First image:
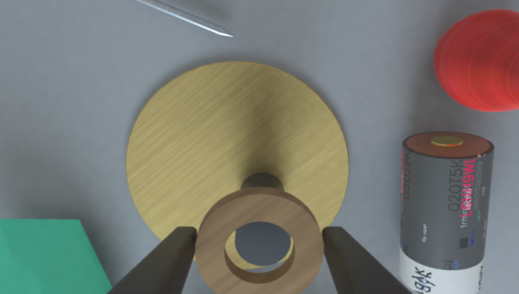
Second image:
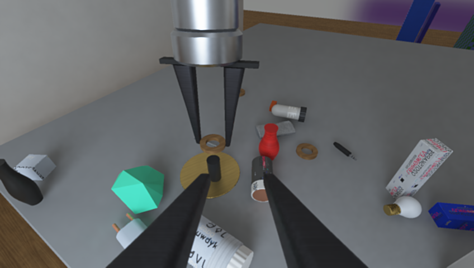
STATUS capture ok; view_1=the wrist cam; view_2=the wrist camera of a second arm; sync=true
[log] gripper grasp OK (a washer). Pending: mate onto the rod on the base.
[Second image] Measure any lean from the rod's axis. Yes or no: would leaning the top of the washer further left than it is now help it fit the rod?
yes
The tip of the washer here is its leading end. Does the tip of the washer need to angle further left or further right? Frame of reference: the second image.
Further right
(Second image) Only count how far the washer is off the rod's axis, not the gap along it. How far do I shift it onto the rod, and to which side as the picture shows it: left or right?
2.3 mm to the left
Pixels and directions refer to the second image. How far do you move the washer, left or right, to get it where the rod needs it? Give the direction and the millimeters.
2.3 mm left
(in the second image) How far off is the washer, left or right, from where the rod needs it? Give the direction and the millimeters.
2.3 mm right
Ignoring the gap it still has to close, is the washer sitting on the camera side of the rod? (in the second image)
No
